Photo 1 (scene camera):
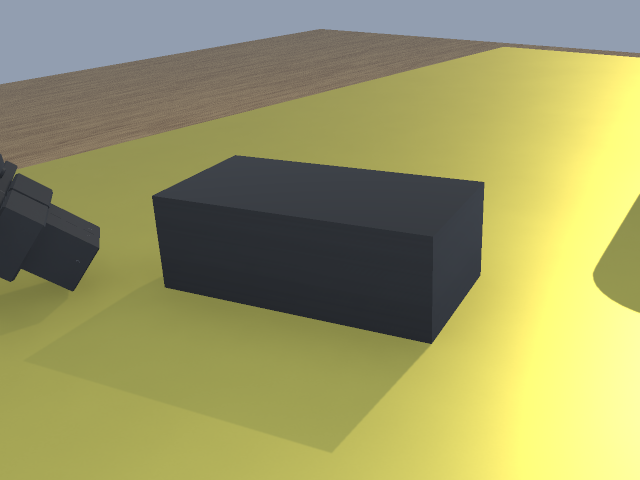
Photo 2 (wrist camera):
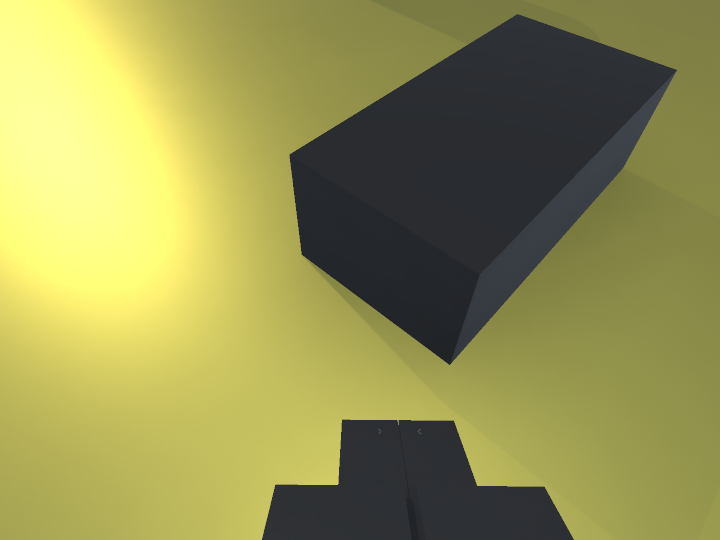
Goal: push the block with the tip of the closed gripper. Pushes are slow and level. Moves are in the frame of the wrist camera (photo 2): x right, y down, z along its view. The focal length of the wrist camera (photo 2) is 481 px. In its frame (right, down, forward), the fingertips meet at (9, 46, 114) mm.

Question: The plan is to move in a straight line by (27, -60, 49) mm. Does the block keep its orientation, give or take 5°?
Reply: Yes

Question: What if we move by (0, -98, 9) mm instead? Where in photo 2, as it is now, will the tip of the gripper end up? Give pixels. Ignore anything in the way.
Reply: (393, 64)
